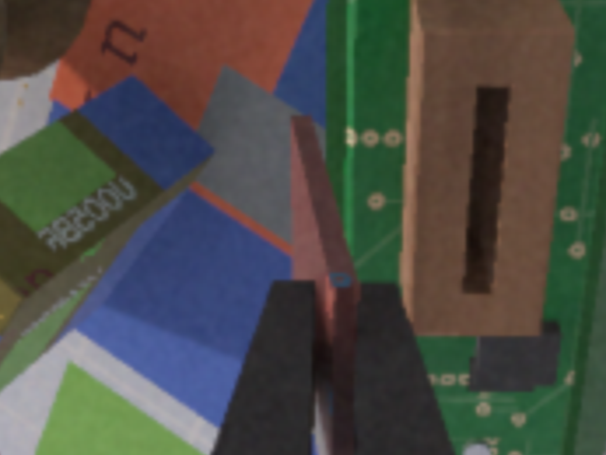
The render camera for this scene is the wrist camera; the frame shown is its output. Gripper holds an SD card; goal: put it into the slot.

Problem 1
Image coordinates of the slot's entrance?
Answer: (485, 195)

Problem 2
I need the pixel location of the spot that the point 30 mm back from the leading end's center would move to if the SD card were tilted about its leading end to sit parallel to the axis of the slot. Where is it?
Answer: (290, 398)

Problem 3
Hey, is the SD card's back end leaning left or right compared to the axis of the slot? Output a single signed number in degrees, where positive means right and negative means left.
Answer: 7.7

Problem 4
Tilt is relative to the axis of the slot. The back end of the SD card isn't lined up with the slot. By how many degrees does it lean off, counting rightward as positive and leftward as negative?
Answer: +7.7°

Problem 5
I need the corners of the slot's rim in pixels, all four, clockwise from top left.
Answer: (477, 87), (510, 87), (492, 294), (462, 294)

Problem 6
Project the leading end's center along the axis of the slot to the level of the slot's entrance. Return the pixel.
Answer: (302, 200)

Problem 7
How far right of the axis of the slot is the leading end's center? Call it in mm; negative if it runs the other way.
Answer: -19.7

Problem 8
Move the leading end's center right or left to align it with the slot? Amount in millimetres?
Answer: Right, 19.7 mm

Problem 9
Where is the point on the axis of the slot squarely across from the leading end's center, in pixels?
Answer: (489, 213)

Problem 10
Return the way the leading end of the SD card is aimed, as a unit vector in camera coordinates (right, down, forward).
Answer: [-0.15, -0.48, 0.86]

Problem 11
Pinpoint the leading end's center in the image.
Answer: (301, 219)
